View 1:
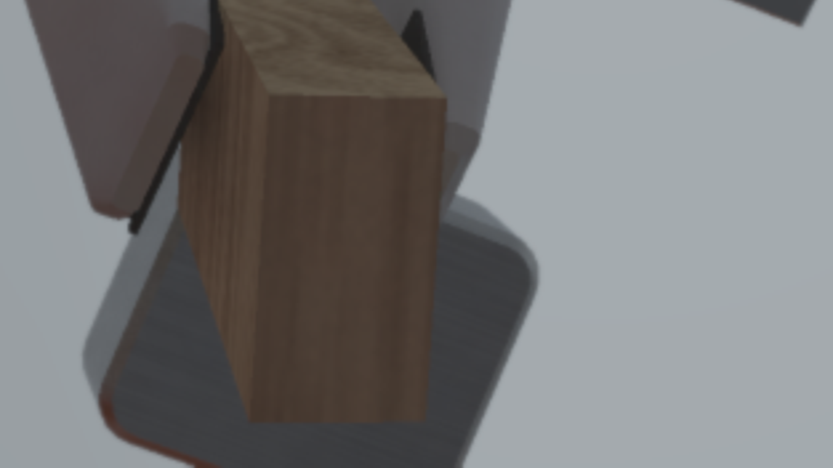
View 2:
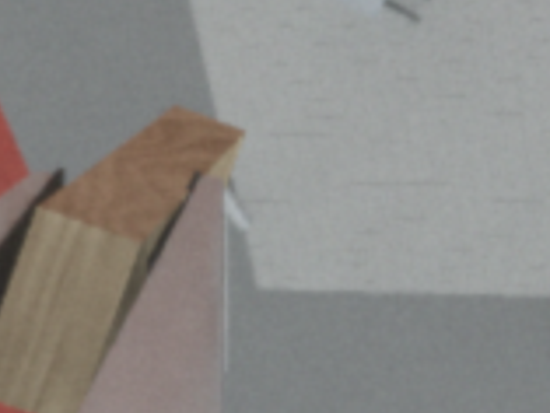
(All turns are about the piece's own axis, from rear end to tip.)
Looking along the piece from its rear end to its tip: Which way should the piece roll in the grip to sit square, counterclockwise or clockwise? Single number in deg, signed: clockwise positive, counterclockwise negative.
-18.9
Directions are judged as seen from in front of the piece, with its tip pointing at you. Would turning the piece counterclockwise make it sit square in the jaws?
no
